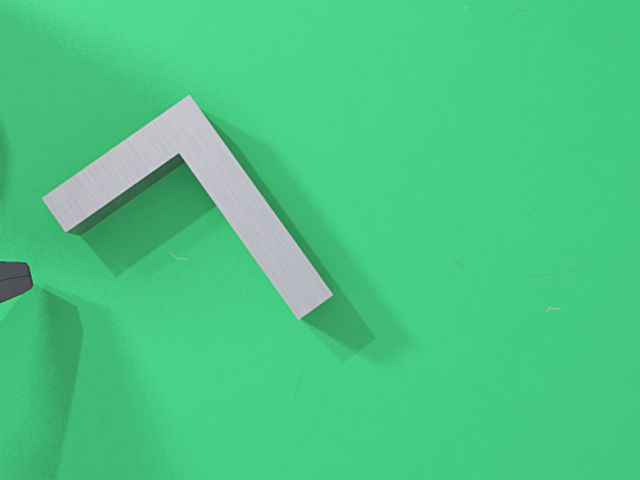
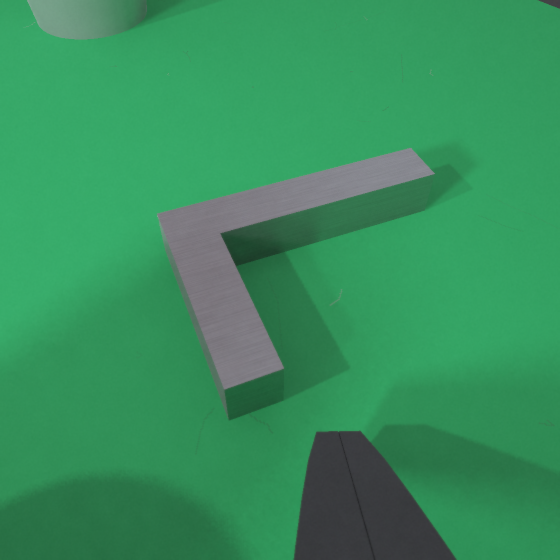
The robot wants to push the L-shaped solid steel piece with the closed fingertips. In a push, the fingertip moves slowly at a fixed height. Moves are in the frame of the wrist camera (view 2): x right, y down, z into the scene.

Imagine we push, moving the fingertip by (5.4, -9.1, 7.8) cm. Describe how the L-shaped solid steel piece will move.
It slides along with almost no turn.

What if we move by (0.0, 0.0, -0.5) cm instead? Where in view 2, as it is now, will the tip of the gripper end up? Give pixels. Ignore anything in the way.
(339, 462)

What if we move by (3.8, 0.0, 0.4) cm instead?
(482, 450)
